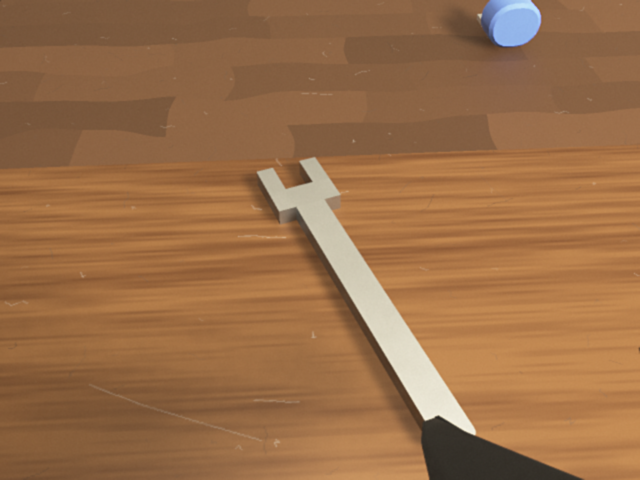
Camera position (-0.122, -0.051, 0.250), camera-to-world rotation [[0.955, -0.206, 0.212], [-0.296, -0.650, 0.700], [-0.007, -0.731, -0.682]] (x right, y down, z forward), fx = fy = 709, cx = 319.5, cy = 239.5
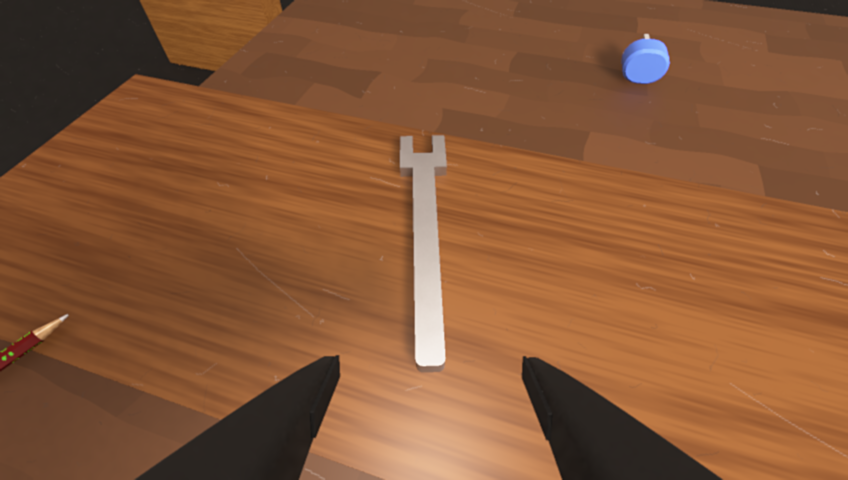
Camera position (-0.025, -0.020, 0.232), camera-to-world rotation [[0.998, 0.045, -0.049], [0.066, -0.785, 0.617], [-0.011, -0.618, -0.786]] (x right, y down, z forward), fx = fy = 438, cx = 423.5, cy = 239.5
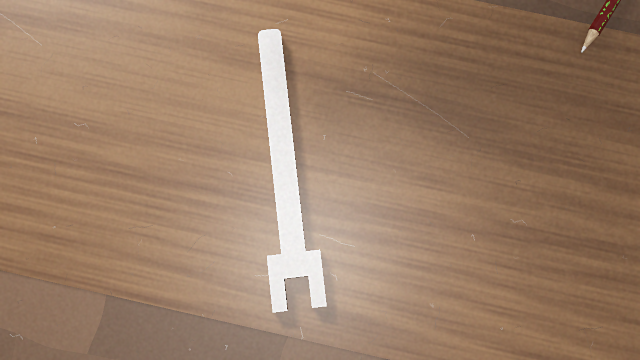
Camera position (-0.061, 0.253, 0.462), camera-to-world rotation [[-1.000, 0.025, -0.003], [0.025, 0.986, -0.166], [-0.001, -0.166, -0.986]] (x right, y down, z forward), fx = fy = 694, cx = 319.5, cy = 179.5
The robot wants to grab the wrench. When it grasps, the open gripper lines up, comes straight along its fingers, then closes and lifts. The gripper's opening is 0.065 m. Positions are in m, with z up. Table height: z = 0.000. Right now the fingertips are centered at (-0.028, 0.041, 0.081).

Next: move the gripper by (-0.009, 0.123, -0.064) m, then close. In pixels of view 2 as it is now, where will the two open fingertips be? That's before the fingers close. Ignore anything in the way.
(377, 221) and (478, 221)

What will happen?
The fingers miss it, and close on air.

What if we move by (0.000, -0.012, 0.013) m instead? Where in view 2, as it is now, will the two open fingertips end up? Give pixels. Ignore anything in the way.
(326, 386) and (531, 387)

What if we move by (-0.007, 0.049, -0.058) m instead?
(361, 318) and (484, 319)

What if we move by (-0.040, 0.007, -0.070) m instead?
(286, 403) and (417, 404)

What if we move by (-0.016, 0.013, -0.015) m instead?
(312, 345) and (473, 347)

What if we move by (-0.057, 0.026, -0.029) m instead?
(237, 328) and (380, 329)

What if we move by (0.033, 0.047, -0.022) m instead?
(436, 289) and (578, 290)

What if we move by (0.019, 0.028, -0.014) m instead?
(402, 317) and (557, 318)

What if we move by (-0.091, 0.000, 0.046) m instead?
(0, 283) and (226, 284)
